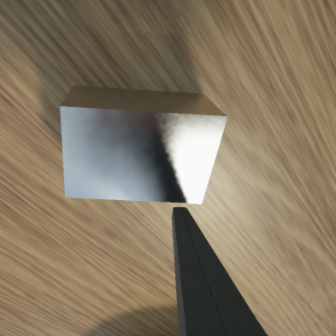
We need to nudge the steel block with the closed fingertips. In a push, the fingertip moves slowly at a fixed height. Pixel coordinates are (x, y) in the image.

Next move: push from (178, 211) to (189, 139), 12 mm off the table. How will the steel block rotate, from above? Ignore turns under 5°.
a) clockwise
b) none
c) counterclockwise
c
